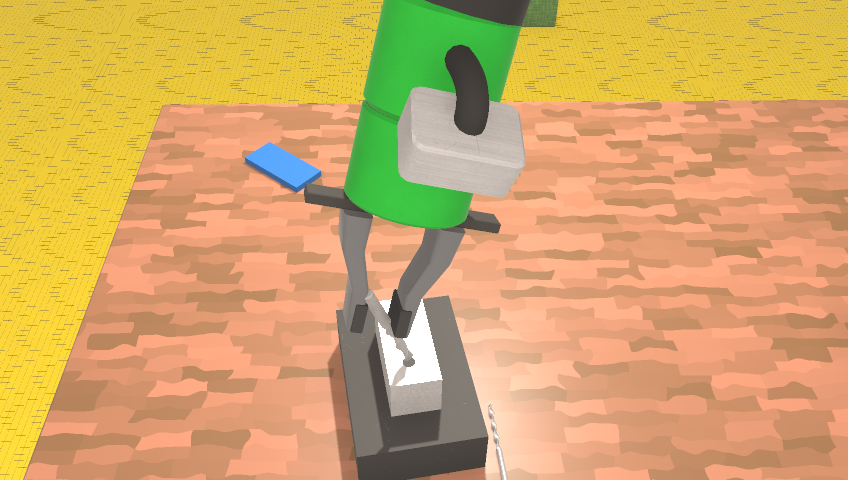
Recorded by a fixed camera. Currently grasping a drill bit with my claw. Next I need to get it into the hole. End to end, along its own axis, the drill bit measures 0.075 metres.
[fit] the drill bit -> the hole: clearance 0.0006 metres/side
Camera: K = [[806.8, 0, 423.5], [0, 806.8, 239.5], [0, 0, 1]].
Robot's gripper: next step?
Tilt the drill bit's tail end 18° right and 9° away from the camera, pivoting on its bottom. Move the drill bit 1.5 mm towards the camera. Then push it straight in.

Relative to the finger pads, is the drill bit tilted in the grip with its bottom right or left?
Right

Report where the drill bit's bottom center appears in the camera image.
x=408, y=357

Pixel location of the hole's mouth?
x=408, y=361

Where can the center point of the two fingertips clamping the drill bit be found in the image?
x=375, y=323

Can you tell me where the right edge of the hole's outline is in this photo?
x=415, y=361

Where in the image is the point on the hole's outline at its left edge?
x=402, y=361

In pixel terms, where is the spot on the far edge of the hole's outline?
x=408, y=356

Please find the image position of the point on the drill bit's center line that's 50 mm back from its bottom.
x=381, y=316

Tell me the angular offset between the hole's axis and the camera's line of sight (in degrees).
38°

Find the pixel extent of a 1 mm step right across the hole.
1.6

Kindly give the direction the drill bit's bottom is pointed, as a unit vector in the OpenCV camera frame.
[0.29, 0.58, 0.76]

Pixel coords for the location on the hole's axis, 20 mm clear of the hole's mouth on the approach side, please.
x=408, y=340

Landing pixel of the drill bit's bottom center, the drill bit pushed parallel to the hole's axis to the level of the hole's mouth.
x=408, y=359
